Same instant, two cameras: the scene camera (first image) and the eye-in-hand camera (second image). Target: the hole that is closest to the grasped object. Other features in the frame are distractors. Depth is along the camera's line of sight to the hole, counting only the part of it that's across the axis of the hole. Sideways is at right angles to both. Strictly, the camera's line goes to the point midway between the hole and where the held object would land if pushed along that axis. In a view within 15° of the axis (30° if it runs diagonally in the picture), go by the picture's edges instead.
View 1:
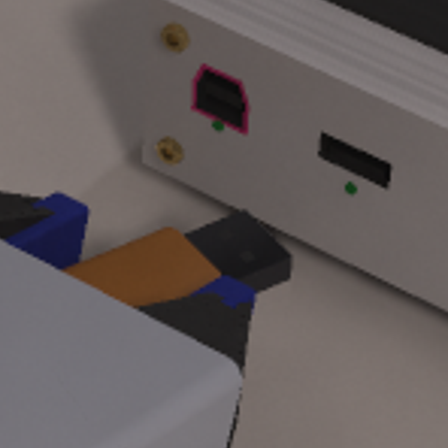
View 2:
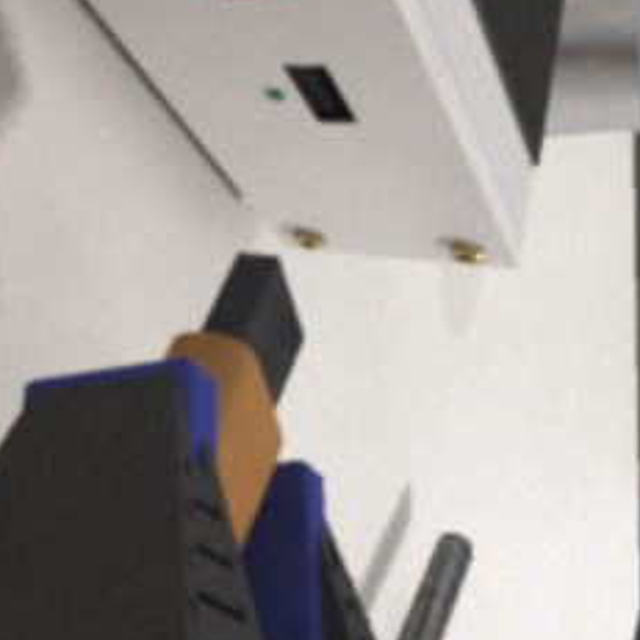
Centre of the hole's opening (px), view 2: (321, 94)
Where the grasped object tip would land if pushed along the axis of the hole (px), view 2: (321, 94)
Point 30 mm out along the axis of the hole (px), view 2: (257, 361)
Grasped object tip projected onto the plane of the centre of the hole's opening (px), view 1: (354, 160)
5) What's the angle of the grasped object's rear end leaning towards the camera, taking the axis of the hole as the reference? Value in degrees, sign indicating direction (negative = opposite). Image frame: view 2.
19.6
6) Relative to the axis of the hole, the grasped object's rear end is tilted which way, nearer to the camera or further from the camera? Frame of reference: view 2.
Nearer
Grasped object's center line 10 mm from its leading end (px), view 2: (238, 372)
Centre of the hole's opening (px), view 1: (354, 160)
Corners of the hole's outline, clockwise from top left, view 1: (320, 131), (392, 164), (388, 190), (318, 156)
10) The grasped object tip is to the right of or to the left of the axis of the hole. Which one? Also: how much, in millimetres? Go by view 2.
0.0 mm
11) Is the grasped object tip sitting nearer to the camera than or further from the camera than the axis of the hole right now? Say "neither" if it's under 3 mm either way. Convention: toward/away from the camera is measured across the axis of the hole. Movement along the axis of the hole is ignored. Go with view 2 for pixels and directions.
neither
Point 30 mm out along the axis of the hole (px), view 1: (241, 269)
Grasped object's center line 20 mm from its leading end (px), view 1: (151, 293)
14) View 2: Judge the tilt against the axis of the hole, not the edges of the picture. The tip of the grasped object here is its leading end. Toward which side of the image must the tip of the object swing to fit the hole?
Left
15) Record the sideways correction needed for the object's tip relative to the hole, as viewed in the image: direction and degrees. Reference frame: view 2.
Left, 8.4°
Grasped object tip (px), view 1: (268, 243)
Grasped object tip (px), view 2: (272, 294)
